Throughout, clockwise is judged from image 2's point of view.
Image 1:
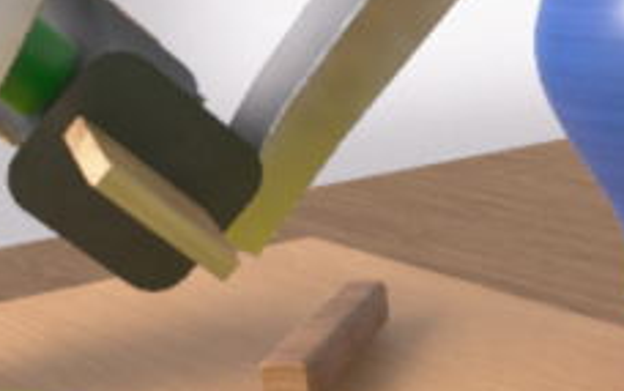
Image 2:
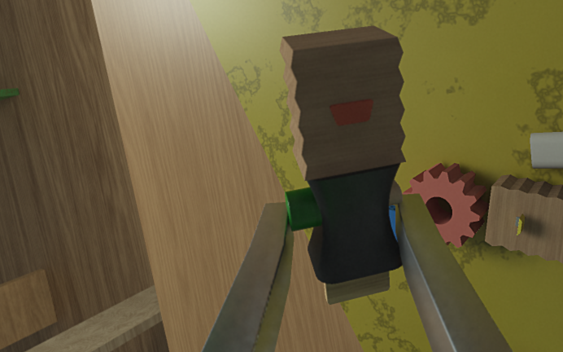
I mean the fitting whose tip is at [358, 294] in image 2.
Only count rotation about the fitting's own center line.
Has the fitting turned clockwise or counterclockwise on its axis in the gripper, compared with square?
counterclockwise
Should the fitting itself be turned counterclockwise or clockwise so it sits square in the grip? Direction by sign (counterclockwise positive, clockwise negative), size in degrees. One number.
-13
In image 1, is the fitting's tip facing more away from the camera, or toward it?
toward
